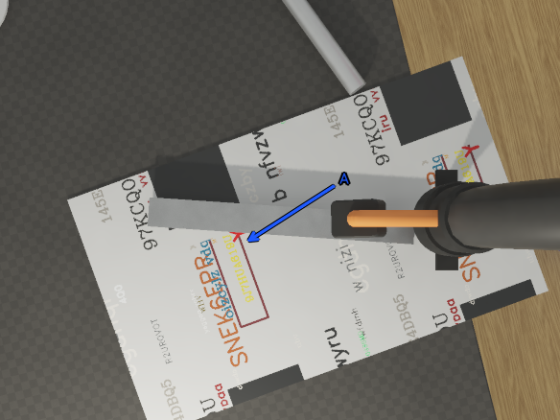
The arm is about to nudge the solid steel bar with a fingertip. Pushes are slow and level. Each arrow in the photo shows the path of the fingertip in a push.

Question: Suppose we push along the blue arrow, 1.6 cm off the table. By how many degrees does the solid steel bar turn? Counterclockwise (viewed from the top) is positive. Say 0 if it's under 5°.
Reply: 0
